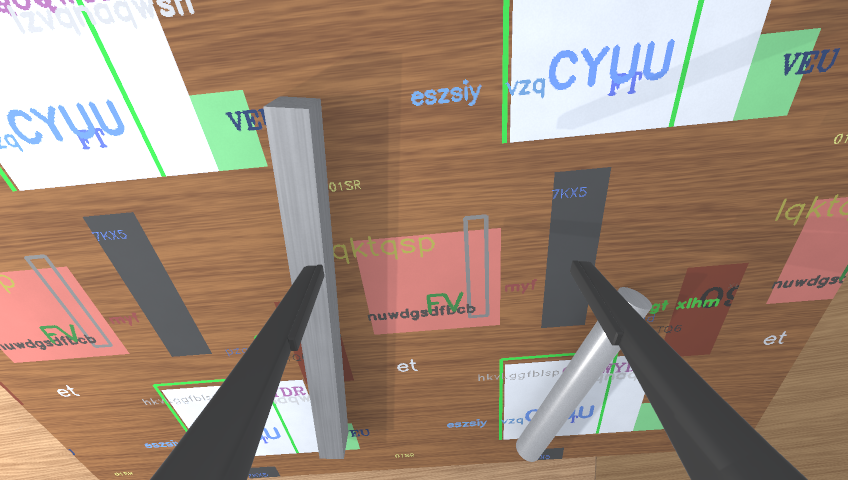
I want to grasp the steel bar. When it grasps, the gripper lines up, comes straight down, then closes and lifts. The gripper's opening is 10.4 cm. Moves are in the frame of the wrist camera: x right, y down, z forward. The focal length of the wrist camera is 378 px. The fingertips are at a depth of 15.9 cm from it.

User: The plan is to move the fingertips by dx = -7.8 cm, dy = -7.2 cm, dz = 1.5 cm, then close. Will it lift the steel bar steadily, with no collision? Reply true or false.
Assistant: false

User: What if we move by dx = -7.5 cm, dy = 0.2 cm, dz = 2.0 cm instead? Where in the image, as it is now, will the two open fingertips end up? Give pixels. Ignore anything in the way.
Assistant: (176, 271) and (395, 268)

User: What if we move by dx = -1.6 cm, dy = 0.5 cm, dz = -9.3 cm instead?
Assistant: (92, 339) and (686, 329)

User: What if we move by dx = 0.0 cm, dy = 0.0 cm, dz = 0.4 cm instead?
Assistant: (326, 269) and (566, 265)

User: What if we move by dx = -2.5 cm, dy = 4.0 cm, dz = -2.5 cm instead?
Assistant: (234, 388) and (526, 383)
